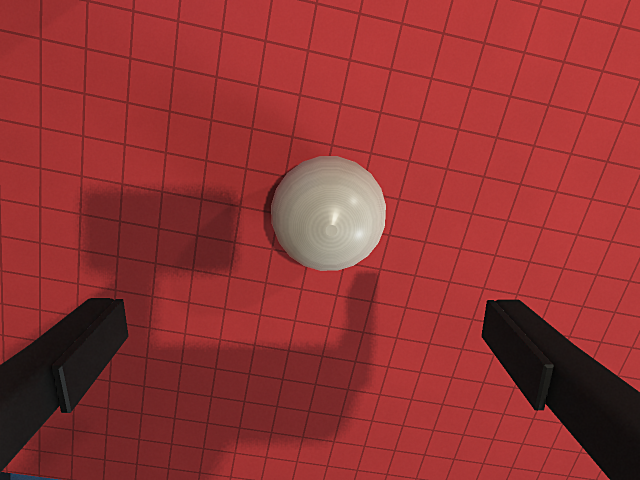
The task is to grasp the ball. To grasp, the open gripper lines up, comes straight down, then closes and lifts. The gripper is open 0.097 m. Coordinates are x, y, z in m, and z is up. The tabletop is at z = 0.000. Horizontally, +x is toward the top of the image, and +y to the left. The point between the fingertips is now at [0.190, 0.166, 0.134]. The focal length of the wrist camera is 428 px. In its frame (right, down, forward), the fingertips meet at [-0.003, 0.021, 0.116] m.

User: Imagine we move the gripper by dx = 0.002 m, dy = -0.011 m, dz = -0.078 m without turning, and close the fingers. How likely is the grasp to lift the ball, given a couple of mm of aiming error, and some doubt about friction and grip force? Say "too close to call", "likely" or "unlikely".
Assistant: unlikely

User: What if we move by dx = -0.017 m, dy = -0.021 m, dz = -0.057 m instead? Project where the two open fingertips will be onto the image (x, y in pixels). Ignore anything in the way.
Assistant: [239, 286] and [473, 287]
